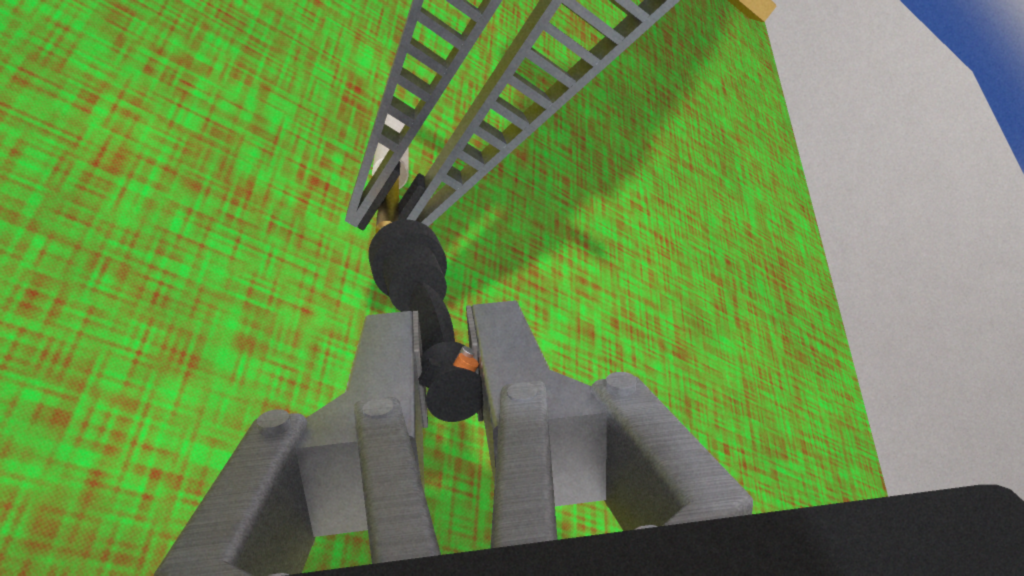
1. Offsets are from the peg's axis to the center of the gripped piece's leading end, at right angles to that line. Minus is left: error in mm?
4.8 mm
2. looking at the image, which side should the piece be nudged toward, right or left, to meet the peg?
left
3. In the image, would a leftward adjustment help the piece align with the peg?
Yes
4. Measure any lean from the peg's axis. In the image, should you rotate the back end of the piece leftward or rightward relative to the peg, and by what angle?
Leftward, 8°
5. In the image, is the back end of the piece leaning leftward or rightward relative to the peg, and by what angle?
Rightward, 8°
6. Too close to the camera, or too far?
Too close.
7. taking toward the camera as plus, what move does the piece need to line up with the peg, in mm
-5.3 mm
